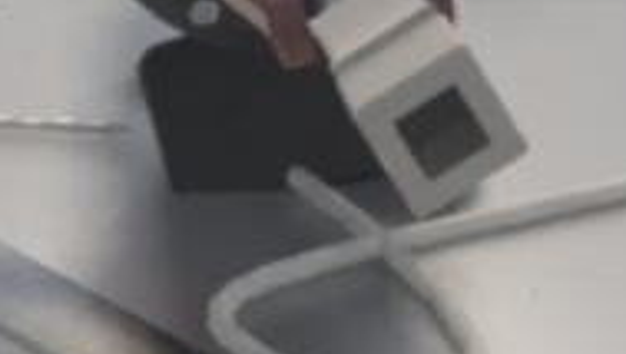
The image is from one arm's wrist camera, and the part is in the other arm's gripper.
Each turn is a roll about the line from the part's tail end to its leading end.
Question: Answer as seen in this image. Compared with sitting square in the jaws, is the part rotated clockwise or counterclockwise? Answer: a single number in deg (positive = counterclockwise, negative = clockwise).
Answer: 18
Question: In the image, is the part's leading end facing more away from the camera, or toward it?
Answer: toward
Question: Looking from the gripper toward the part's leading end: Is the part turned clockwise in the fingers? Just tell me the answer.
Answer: yes
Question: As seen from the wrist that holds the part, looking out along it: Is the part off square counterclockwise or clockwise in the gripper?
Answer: clockwise
